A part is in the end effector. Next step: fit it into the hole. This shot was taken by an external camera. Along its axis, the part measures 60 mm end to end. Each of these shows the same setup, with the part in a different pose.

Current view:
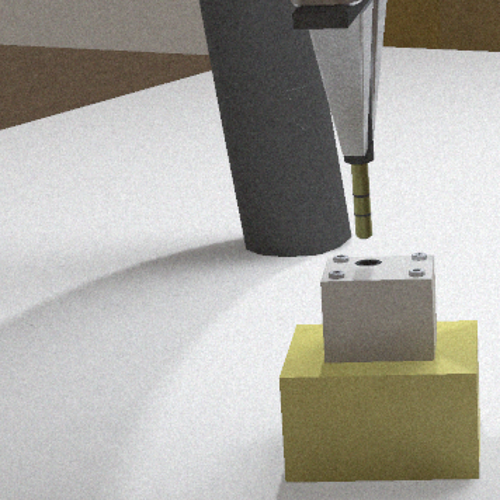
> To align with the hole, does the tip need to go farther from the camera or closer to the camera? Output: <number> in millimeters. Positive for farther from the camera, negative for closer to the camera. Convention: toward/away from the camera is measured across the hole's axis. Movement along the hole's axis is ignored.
+3
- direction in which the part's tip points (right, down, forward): [0.06, 0.93, 0.36]

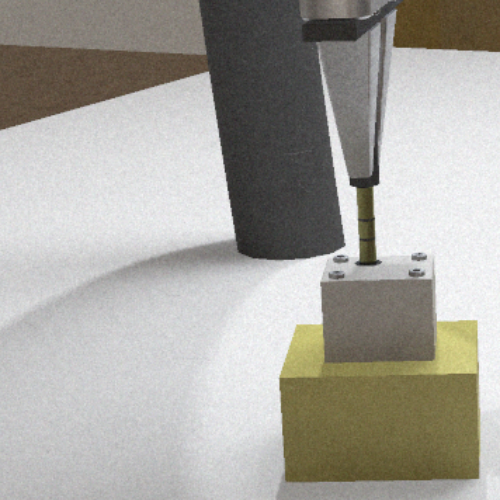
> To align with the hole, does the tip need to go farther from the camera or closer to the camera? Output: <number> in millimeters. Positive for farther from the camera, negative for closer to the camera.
0
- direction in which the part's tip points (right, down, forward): [0.05, 0.96, 0.28]

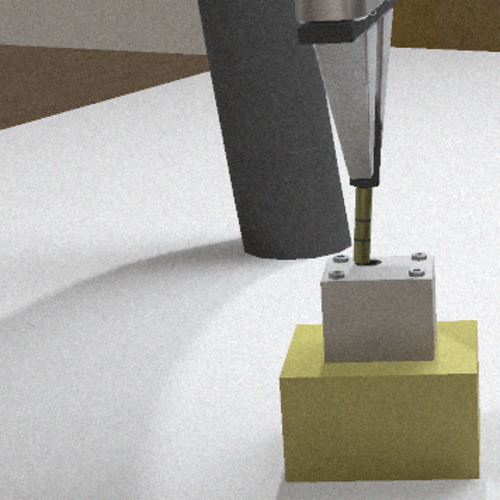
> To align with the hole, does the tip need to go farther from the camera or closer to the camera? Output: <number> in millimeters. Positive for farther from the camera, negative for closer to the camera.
+2
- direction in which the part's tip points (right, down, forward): [-0.03, 0.96, 0.26]

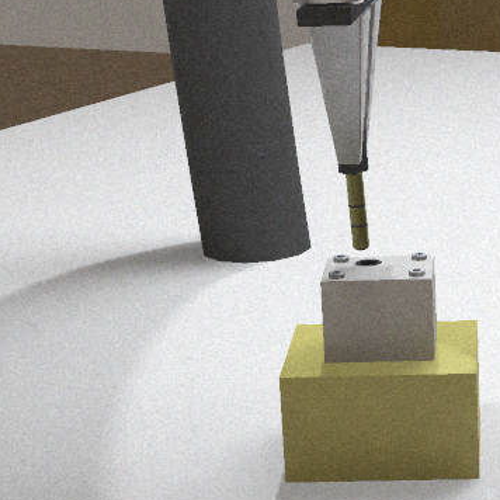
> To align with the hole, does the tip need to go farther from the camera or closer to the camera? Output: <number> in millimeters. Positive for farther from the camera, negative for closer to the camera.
0
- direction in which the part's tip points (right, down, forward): [0.10, 0.95, 0.28]
